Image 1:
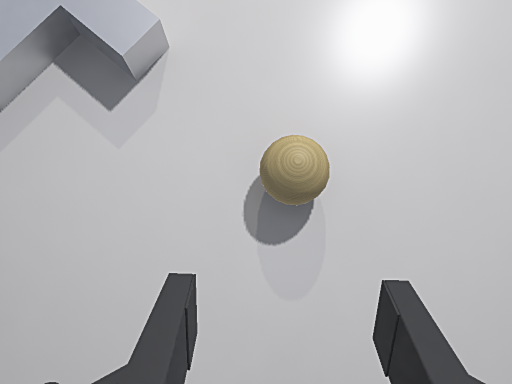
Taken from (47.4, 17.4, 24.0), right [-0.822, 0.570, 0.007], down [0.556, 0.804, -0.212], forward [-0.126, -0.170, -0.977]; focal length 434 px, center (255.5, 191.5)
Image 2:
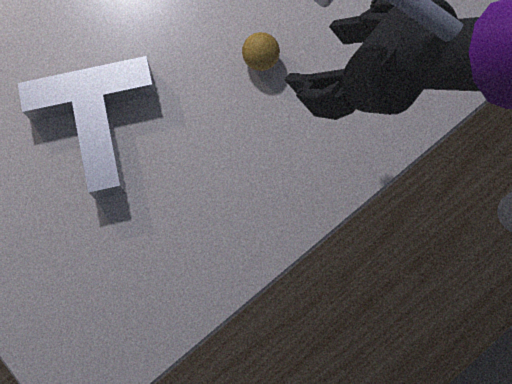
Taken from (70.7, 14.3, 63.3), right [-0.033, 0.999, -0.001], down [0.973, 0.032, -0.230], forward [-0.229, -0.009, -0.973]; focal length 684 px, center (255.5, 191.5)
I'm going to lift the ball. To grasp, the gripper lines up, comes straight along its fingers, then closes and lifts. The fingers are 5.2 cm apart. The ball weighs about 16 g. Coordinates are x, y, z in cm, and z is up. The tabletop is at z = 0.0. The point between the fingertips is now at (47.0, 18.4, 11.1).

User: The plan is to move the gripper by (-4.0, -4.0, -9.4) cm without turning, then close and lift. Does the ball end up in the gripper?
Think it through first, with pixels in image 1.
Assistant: Open fingertips: (241, 189) and (339, 192)
Their height above the table: 1.6 cm
Way in: clear.
The fingers overlap it by 1.4 cm from their tips.
Width at the pads: 3.4 cm
Once gripped, the pads press on it about 15° from head-on.
Weight: about 16 g
Center of mass: (294, 170)
The pads can hold that.
Answer: Yes
